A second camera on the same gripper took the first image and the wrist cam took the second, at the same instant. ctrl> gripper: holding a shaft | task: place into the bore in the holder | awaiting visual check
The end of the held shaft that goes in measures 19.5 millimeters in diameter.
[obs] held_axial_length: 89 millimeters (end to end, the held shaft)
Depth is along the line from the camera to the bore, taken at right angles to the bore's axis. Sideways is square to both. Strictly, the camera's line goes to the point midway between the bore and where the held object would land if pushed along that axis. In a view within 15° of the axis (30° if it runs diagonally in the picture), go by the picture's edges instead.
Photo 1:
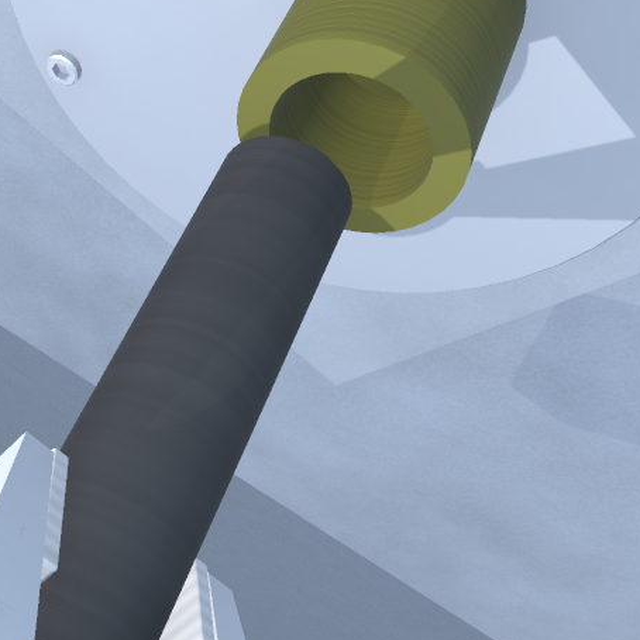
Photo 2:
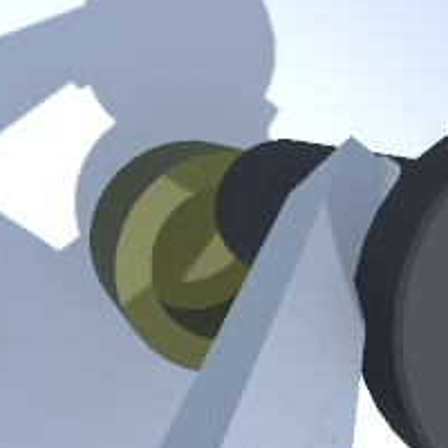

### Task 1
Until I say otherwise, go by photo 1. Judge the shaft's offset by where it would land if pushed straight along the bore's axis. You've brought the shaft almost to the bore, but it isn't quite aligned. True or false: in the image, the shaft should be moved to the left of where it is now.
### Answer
False
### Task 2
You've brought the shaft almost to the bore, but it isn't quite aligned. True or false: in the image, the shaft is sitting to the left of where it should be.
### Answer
True
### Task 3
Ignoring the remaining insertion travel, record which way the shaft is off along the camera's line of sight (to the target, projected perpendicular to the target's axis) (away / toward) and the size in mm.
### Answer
Away, 9.2 mm
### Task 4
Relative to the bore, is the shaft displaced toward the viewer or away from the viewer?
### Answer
Away from the viewer
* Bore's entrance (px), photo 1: (348, 144)
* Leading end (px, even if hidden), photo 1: (289, 182)
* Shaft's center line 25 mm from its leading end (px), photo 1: (225, 308)
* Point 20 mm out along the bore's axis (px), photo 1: (299, 246)
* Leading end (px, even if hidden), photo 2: (278, 205)
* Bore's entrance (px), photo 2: (231, 261)
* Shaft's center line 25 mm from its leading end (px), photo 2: (330, 224)
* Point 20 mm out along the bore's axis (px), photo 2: (265, 283)
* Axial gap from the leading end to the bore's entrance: 1.9 mm
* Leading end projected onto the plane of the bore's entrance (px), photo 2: (275, 203)
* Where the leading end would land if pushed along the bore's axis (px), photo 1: (294, 173)
